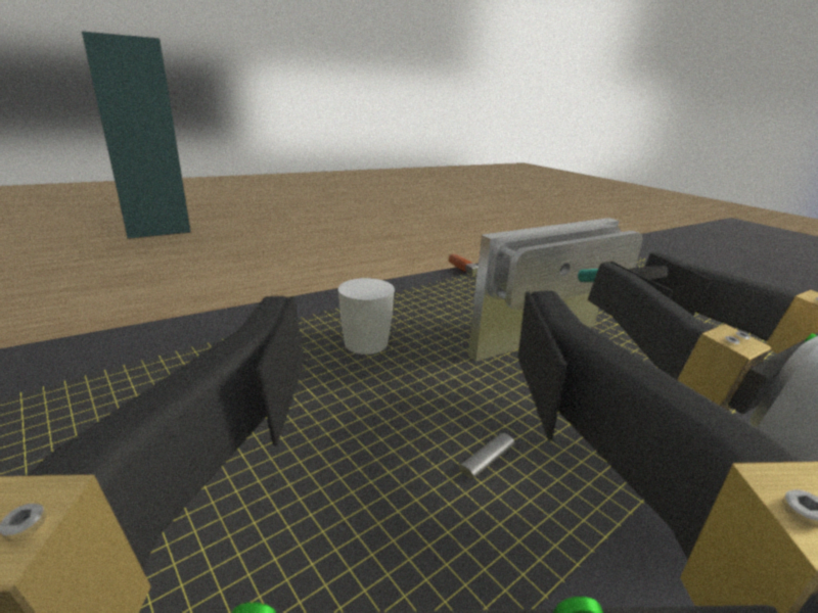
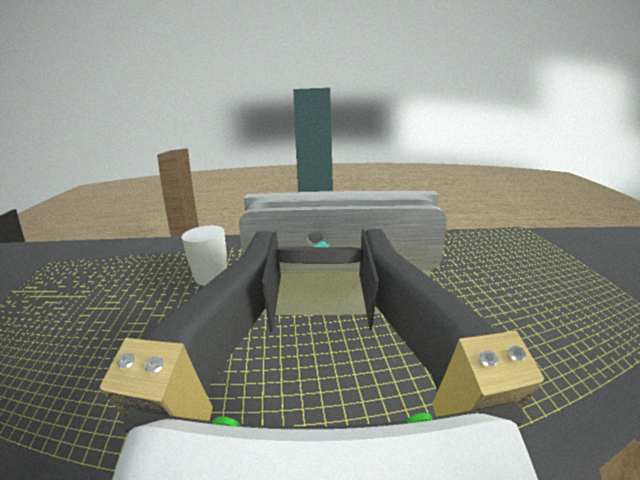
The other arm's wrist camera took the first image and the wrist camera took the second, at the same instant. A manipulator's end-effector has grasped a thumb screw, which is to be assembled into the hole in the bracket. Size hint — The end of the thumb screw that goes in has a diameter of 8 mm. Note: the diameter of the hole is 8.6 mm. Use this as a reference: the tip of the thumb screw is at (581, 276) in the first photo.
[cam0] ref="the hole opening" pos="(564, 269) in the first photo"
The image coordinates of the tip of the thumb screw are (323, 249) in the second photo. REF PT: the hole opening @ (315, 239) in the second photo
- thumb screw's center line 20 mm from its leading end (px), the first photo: (611, 275)
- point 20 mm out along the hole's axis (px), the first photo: (592, 281)
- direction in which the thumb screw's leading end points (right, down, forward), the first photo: [-0.48, -0.04, 0.88]
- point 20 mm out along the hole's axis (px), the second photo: (313, 255)
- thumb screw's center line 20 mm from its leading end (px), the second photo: (321, 251)
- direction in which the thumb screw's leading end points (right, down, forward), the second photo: [0.05, -0.03, 1.00]
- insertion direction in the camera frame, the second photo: [0.03, -0.39, 0.92]
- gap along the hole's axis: 9 mm
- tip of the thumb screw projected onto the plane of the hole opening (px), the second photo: (323, 241)
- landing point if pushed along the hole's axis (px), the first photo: (569, 270)
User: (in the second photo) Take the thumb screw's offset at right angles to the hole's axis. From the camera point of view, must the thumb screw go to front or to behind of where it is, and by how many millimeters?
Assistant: To front, 1 mm
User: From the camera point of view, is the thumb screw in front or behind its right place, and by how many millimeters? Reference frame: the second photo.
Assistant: Behind, 1 mm
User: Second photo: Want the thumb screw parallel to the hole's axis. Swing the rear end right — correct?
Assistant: yes
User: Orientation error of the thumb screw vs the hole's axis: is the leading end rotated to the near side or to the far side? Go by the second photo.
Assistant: far side
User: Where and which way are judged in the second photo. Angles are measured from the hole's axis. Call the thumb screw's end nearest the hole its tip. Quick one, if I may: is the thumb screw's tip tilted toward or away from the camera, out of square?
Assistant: Away
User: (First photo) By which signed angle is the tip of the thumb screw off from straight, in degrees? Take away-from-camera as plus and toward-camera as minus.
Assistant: +9°
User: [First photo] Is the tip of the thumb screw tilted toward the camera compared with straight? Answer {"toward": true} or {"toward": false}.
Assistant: {"toward": false}
